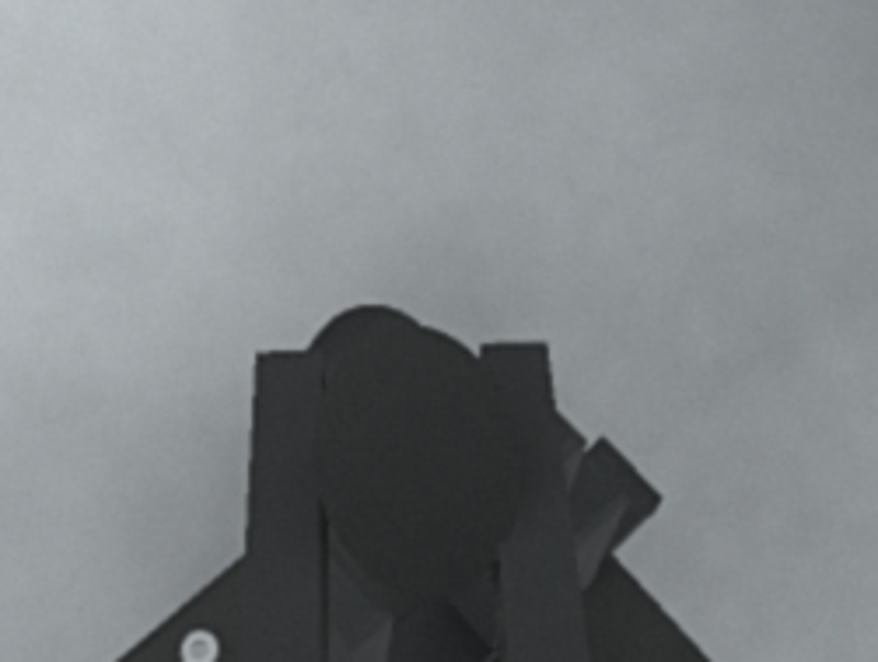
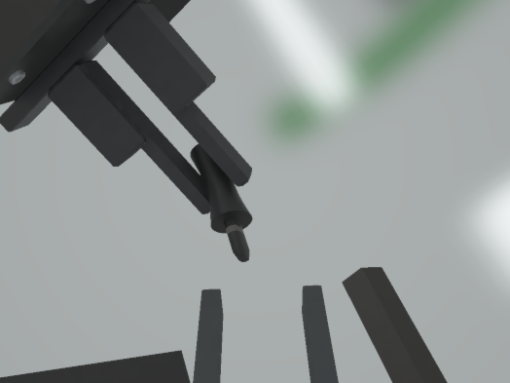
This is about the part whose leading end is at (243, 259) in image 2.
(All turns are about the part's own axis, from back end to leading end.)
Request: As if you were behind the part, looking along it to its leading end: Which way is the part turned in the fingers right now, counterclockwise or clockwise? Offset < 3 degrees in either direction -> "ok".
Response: counterclockwise

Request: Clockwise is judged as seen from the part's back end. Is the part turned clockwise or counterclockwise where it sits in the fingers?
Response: counterclockwise

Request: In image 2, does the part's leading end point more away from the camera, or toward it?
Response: toward
